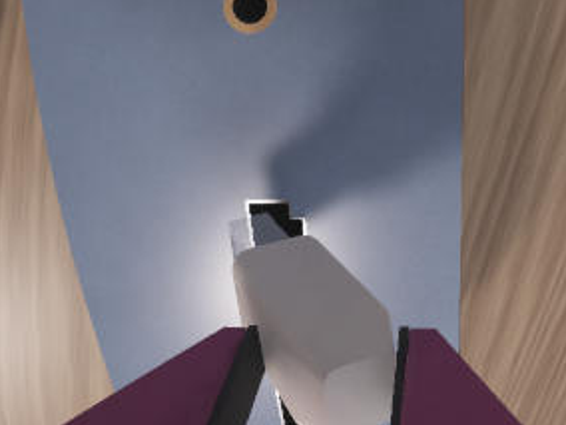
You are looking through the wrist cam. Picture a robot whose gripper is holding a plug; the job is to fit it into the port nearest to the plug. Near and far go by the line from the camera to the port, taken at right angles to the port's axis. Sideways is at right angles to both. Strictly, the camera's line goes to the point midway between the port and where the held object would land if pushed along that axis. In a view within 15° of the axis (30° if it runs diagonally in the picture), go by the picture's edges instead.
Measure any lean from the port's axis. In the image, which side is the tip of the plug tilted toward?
Left
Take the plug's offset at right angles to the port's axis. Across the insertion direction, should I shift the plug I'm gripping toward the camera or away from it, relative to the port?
I should shift it away from the camera.
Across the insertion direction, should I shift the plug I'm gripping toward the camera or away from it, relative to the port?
I should shift it away from the camera.
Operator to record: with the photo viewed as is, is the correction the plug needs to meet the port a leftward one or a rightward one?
Rightward
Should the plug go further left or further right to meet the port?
right
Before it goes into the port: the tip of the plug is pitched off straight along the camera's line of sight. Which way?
Away from the lens
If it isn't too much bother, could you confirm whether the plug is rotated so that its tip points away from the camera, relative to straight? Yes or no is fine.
Yes
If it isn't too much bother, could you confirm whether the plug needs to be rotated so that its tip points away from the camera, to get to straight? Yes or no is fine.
No
